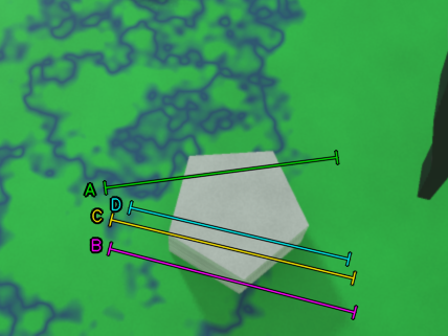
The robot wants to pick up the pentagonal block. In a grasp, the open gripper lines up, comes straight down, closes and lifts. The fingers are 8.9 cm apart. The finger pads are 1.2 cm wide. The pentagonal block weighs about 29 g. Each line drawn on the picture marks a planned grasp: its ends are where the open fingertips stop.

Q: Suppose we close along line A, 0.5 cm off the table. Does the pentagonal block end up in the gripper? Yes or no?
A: Yes
